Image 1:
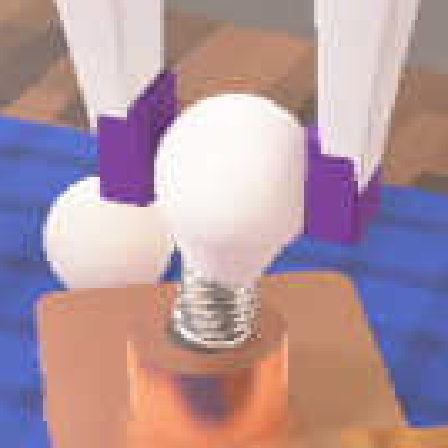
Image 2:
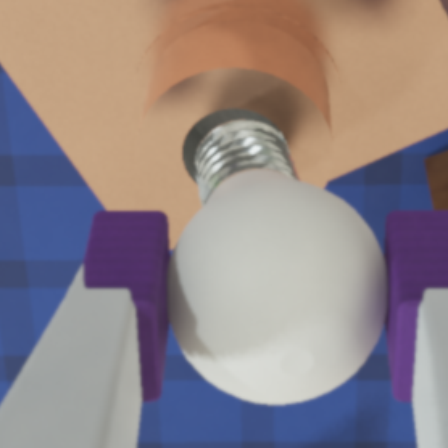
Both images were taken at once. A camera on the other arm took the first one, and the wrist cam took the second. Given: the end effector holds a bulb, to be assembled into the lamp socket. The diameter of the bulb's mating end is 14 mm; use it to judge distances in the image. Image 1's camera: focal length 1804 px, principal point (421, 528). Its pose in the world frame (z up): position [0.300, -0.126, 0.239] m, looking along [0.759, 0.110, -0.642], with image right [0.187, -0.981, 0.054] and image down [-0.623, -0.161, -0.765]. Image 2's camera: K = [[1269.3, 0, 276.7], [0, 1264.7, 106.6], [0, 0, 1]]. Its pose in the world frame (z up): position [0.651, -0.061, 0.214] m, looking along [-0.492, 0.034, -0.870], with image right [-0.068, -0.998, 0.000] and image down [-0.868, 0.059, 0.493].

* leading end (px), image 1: (212, 324)
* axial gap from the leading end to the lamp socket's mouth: 1.2 mm
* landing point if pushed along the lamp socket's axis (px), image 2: (241, 154)
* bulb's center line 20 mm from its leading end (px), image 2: (263, 240)
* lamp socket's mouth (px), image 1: (207, 329)
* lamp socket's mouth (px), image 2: (234, 154)
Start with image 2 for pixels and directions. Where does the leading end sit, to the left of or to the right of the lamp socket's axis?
right
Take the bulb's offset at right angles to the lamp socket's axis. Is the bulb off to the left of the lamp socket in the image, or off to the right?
It's off to the right.
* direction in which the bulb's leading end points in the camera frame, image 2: [-0.17, -0.49, 0.86]
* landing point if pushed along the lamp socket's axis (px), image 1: (212, 330)
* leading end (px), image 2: (241, 159)
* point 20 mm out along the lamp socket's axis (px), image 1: (204, 230)
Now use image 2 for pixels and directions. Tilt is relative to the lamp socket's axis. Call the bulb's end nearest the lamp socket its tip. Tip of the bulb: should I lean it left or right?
Right.
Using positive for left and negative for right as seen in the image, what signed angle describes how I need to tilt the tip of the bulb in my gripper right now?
-10°
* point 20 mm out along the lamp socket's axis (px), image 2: (230, 235)
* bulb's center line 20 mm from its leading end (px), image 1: (228, 230)
